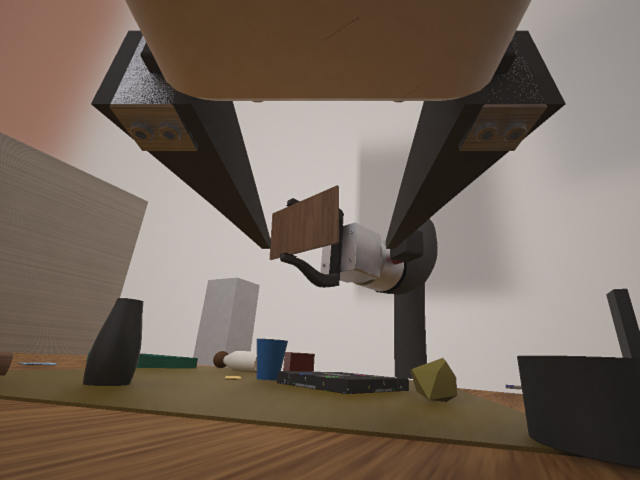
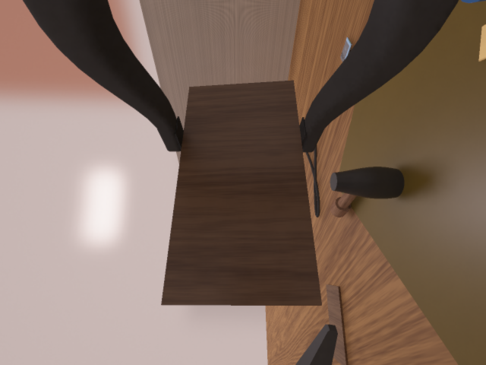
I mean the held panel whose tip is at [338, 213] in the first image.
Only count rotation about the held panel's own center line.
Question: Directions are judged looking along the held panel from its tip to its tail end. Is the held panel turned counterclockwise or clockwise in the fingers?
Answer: counterclockwise
